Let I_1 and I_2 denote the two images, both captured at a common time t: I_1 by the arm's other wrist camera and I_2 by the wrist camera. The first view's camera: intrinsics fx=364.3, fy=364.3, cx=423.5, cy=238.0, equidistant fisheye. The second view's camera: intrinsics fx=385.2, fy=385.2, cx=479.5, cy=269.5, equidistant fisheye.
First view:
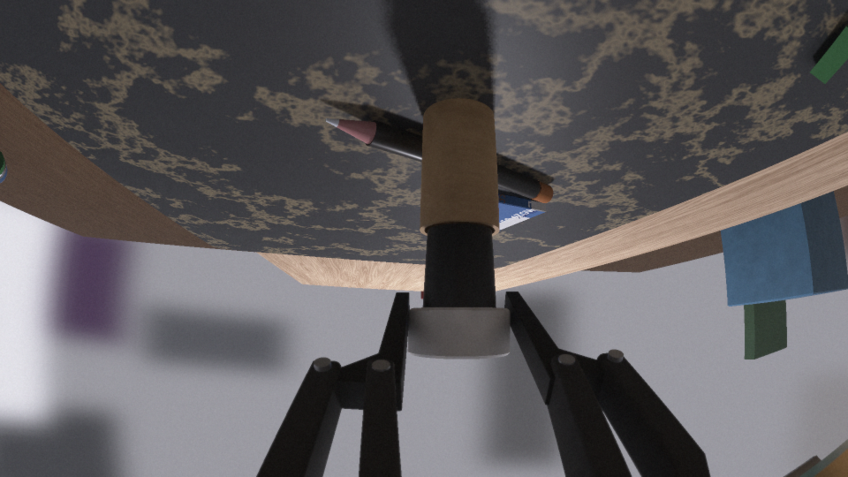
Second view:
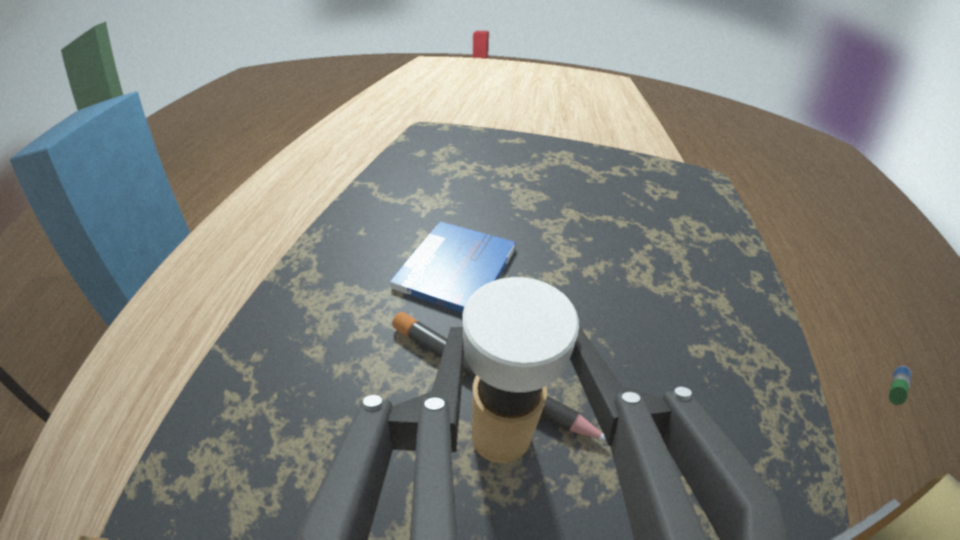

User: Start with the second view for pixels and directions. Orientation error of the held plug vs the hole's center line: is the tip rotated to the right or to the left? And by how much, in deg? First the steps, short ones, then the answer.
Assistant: Tip at (510, 388)
30 mm back along its center line: (517, 346)
If it were straight, that would be at (517, 346)
The difference has a component of 0.7 px to the left
At about 2.82 px/mm, that's 0.7 / 2.82 = 0.2 mm
Its tail end leans asin(0.2 / 30) = 0° that way
So: 0°

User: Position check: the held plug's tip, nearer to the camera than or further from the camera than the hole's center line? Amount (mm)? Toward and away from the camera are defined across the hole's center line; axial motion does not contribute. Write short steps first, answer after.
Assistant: The second view: tip at (510, 388), hole at (510, 389)
The first view: tip at (459, 231), hole at (459, 231)
Let g be the gap along the axis, d the offset away from the second view's camera, and s the offset to the right in the second view
s ≈ 0.0 mm
In the second view it looks 0.2 mm out along the axis: 0.5 g + 0.86 d = 0.2
In the first view it looks 0.3 mm out along the axis: 0.97 g + 0.24 d - 0.07 s = 0.3
Solving: g = 0.3 mm, d = 0.1 mm
So: further, 0.1 mm
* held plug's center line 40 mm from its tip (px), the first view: (459, 336)
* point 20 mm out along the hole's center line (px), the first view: (459, 282)
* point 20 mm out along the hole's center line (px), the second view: (514, 362)
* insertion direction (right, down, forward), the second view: [-0.03, 0.74, 0.68]
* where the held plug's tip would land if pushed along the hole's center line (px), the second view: (510, 388)
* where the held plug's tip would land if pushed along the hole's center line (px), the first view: (459, 231)

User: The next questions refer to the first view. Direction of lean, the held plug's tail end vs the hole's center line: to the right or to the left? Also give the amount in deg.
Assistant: 0°

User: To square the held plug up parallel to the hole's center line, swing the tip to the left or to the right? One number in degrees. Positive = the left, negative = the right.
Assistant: 0
